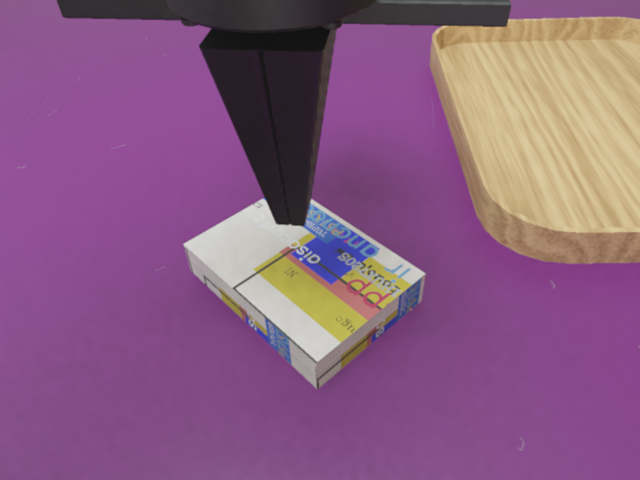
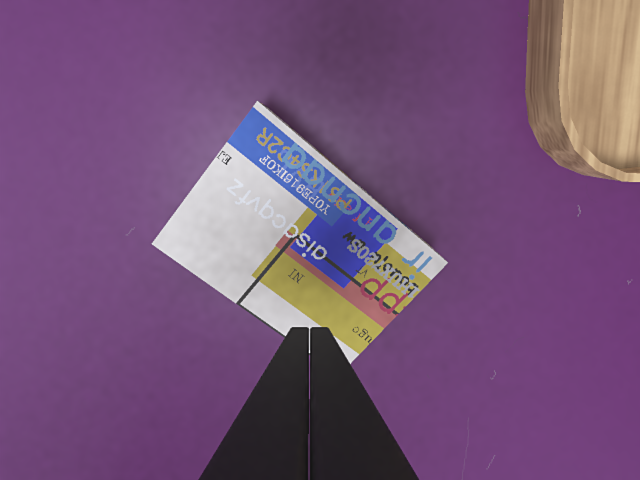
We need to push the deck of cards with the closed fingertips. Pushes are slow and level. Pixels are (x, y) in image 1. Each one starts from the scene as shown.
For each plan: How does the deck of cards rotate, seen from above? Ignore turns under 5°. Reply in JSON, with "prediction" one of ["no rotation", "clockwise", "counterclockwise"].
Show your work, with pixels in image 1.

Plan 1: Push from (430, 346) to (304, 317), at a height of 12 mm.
Center of mass: (300, 272)
Looking along the push, its line passes 26 mm left of the center of mass.
Pushing on the left turns it clockwise.
Answer: {"prediction": "clockwise"}

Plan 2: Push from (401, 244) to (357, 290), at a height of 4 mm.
Center of mass: (300, 272)
Looking along the push, its line passes 24 mm left of the center of mass.
Pushing on the left turns it clockwise.
Answer: {"prediction": "clockwise"}

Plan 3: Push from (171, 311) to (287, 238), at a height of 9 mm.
Center of mass: (300, 272)
Looking along the push, its line passes 20 mm left of the center of mass.
Pushing on the left turns it clockwise.
Answer: {"prediction": "clockwise"}

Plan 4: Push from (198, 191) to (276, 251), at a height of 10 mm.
Center of mass: (300, 272)
The line of the push goes through the center of mass.
That leaves almost no lever to turn it.
Answer: {"prediction": "no rotation"}

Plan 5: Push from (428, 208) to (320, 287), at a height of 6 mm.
Center of mass: (300, 272)
Looking along the push, its line passes 11 mm left of the center of mass.
Pushing on the left turns it clockwise.
Answer: {"prediction": "clockwise"}

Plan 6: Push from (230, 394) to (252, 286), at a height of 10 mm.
Center of mass: (300, 272)
Looking along the push, its line passes 20 mm left of the center of mass.
Pushing on the left turns it clockwise.
Answer: {"prediction": "clockwise"}

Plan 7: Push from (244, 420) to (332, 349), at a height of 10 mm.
Center of mass: (300, 272)
Looking along the push, its line passes 39 mm right of the center of mass.
Pushing on the right turns it counterclockwise.
Answer: {"prediction": "counterclockwise"}

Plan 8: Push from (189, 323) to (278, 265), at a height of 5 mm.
Center of mass: (300, 272)
Looking along the push, its line passes 13 mm left of the center of mass.
Pushing on the left turns it clockwise.
Answer: {"prediction": "clockwise"}
